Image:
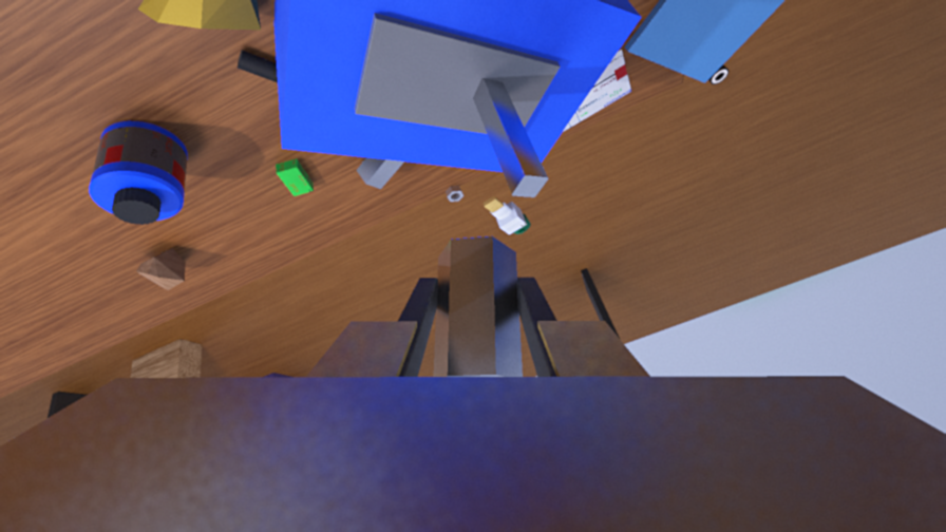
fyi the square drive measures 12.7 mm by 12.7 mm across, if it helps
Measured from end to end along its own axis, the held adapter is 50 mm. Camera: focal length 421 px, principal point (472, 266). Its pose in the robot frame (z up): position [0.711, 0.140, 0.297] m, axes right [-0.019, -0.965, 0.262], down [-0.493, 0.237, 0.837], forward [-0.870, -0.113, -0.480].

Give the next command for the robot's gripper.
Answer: Swing the held adapter's back end 16° right, pivoting on its leading end. Twist it 2° clockwise, as seen from its back end. Move the held adapter 30.5 mm right and 9.7 mm away from the camera. Then push it straight on.
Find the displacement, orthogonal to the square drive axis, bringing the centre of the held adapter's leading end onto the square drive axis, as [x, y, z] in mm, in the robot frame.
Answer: [-1.7, -31.9, 0.0]
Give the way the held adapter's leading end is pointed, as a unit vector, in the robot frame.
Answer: [0.06, -0.26, -0.96]
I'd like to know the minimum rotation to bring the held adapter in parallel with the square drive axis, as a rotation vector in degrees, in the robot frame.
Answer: [15, 3, 0]
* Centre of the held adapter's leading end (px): (476, 254)
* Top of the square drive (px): (530, 186)
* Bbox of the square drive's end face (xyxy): [511, 175, 549, 197]
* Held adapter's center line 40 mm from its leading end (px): (477, 354)
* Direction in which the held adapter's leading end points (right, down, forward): [0.00, -0.90, 0.44]
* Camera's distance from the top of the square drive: 18.9 cm
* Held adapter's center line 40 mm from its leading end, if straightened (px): (507, 348)
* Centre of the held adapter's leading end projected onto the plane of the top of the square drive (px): (459, 200)
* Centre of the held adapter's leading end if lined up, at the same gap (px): (552, 237)
